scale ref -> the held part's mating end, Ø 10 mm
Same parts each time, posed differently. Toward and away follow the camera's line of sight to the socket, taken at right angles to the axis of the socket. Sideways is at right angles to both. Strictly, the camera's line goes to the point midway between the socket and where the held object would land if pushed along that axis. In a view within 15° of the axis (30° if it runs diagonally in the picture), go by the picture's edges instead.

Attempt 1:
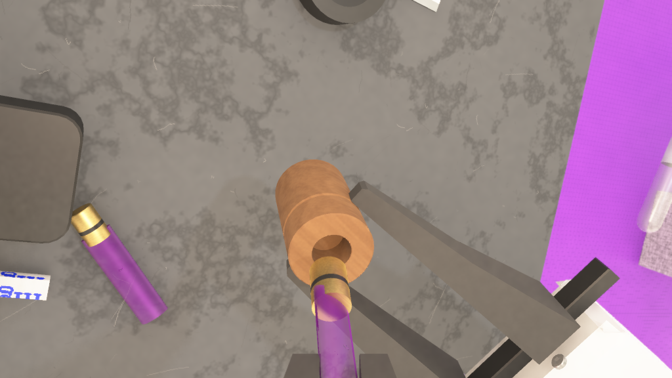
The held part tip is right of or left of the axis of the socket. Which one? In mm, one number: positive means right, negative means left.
-3
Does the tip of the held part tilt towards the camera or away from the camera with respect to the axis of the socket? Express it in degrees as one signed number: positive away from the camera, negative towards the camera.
-6.4
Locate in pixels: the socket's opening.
(331, 252)
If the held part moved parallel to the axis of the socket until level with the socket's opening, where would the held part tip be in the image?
(322, 254)

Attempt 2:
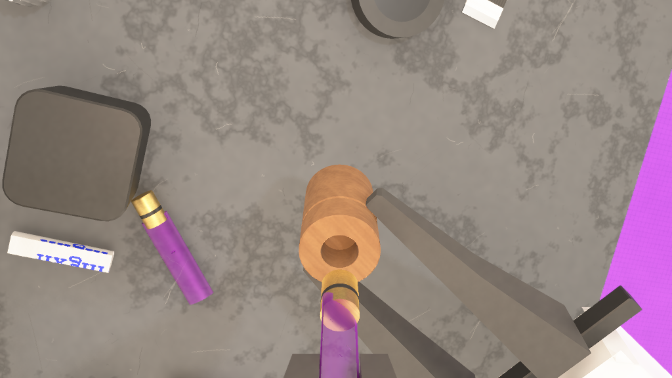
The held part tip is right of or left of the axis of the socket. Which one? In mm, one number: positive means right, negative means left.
0
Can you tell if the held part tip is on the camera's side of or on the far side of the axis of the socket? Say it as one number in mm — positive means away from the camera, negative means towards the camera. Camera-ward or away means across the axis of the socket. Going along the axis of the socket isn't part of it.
0
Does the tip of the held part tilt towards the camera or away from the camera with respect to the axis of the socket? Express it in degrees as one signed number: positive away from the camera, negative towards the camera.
0.0
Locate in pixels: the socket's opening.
(339, 252)
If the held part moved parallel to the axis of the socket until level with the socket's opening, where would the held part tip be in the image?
(339, 252)

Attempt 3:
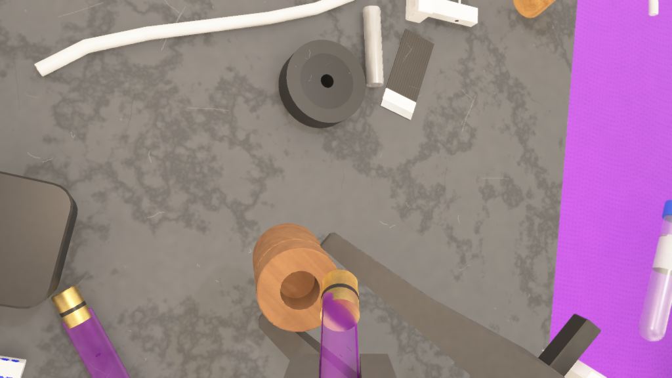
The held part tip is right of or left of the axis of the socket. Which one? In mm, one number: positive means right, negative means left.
11
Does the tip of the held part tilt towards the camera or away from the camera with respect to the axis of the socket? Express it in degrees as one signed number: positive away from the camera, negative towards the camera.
-11.9
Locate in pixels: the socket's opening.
(300, 290)
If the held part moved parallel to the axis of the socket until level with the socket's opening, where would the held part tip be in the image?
(334, 276)

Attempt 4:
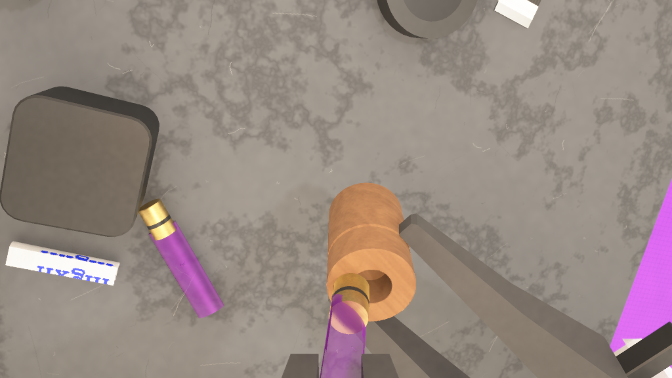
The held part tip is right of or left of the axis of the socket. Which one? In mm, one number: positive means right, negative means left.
-5
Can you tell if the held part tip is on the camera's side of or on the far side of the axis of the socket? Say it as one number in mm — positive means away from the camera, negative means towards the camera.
-1
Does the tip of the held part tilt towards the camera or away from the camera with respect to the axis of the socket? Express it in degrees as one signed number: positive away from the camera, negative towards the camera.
5.1
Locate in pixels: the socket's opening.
(371, 287)
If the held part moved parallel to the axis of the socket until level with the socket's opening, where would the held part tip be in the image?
(351, 286)

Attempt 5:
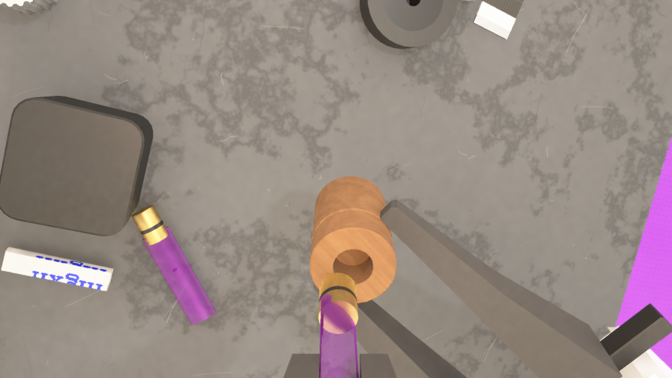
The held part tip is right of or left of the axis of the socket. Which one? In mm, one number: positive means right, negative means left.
-4
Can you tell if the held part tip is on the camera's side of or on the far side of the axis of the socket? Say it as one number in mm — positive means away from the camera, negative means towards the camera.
3
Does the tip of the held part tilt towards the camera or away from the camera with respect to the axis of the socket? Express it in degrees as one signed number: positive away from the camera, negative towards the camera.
-0.1
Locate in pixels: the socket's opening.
(353, 267)
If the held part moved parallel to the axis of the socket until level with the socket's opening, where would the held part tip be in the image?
(337, 275)

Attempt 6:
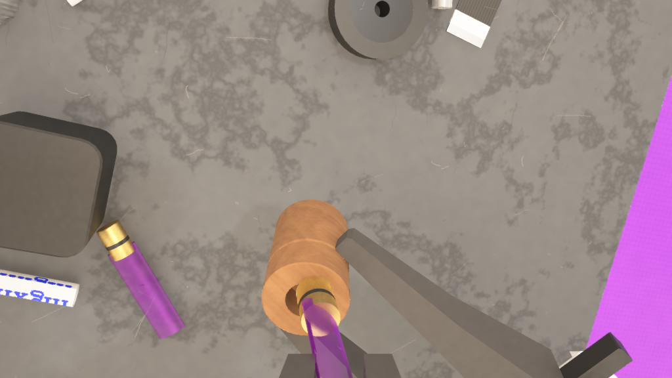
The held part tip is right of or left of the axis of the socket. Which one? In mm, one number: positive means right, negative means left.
2
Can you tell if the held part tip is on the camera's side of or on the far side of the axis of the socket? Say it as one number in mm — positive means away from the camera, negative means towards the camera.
-4
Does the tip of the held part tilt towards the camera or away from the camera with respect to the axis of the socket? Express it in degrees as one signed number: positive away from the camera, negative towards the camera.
4.5
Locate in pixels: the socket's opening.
(305, 300)
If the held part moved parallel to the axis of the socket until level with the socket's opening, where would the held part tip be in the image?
(313, 289)

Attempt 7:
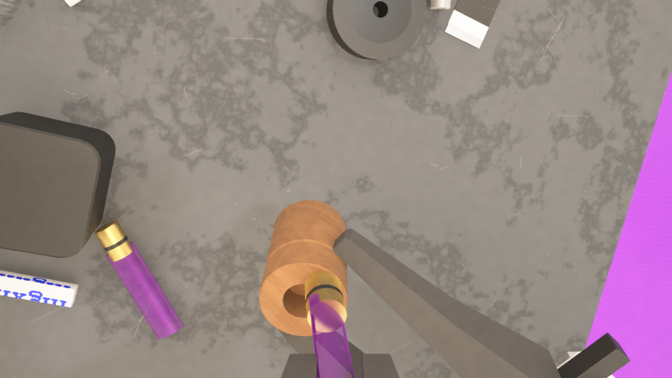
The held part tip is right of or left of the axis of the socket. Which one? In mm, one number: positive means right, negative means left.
5
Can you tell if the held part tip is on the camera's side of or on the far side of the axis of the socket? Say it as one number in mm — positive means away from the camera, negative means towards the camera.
-6
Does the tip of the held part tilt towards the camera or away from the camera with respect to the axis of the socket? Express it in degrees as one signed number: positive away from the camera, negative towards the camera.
1.1
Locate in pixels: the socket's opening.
(303, 301)
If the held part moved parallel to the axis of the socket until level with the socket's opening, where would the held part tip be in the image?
(322, 284)
